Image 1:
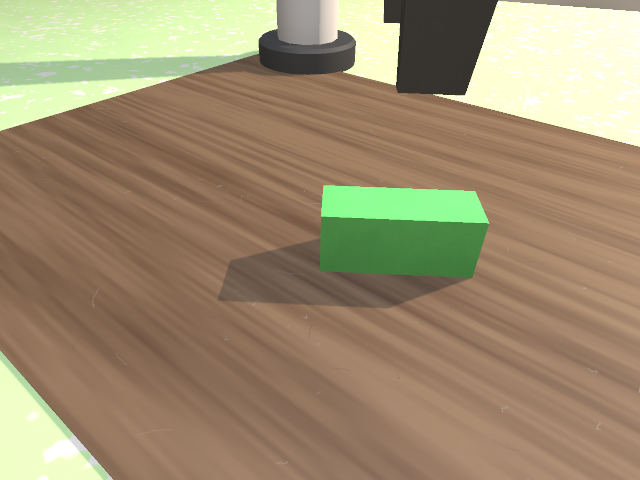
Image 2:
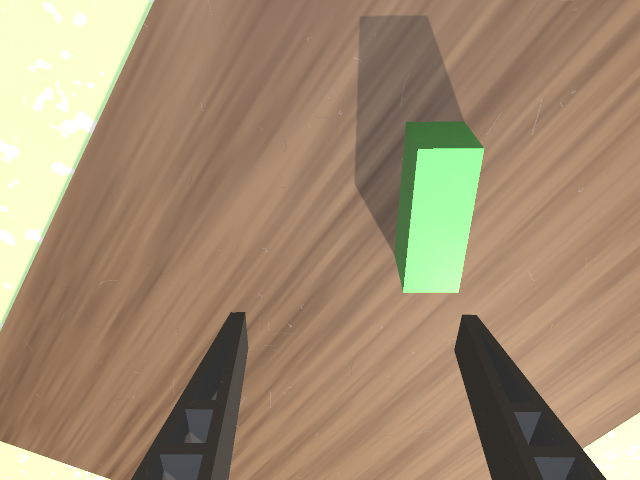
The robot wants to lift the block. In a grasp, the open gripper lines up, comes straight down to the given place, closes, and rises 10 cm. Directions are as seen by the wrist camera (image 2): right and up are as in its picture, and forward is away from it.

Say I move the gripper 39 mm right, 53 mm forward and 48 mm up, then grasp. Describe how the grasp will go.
It's held firmly, and lifts cleanly.

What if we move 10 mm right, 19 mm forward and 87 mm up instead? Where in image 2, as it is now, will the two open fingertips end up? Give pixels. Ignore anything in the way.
(292, 15) and (475, 18)

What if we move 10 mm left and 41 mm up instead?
(207, 166) and (418, 169)
